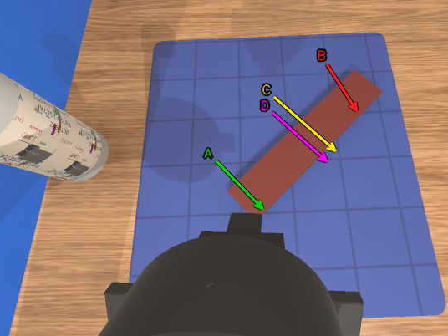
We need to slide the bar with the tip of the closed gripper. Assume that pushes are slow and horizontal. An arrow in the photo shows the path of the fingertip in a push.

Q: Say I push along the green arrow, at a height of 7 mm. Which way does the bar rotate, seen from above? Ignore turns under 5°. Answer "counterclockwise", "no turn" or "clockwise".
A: counterclockwise
